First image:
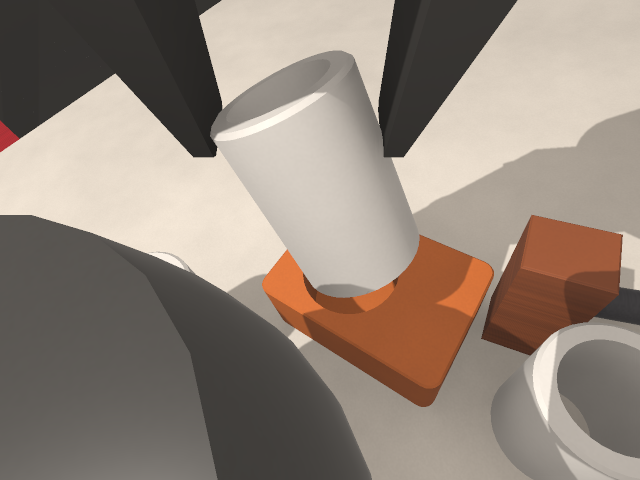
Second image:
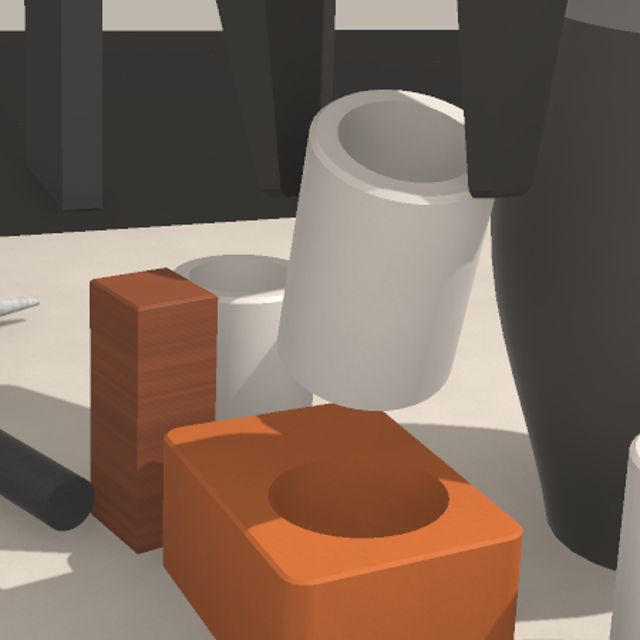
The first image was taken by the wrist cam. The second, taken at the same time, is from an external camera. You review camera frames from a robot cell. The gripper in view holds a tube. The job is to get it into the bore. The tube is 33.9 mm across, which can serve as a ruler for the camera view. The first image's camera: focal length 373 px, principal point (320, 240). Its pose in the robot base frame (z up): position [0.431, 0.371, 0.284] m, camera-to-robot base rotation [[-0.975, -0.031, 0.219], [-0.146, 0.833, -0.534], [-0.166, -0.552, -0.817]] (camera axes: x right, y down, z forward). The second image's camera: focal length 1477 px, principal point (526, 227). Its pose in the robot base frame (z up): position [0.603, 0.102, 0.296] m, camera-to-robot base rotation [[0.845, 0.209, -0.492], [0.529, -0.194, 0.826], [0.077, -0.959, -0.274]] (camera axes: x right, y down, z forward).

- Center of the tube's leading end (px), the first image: (359, 249)
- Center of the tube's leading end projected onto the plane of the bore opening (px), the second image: (359, 471)
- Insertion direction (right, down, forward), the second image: [-0.08, 0.96, 0.27]
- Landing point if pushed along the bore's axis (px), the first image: (365, 290)
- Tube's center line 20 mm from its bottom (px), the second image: (382, 267)
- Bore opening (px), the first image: (350, 268)
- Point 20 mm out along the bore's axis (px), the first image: (343, 237)
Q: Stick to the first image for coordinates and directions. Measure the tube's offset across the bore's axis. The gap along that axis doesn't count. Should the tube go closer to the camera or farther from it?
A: Farther
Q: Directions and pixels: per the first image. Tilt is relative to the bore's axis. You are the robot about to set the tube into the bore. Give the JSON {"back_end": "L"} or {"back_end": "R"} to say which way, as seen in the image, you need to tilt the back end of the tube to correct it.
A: {"back_end": "R"}
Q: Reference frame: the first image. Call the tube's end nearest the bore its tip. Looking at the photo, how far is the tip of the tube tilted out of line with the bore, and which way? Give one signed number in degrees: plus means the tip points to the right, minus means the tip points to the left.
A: 14°
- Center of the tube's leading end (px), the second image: (365, 348)
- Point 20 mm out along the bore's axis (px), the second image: (364, 397)
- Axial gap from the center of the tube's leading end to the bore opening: 25.9 mm
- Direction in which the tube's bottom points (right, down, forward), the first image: [0.42, 0.70, 0.58]
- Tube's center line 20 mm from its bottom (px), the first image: (331, 195)
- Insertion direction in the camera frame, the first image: [0.17, 0.55, 0.82]
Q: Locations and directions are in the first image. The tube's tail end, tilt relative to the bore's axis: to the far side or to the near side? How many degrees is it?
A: Far side, 17°
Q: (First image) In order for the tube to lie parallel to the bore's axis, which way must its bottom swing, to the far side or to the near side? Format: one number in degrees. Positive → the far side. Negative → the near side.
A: 17
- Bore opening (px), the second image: (359, 494)
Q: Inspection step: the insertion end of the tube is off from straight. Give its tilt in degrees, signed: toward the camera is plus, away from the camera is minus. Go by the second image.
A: -21°
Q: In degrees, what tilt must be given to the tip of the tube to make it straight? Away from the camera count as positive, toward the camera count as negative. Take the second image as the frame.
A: -21°
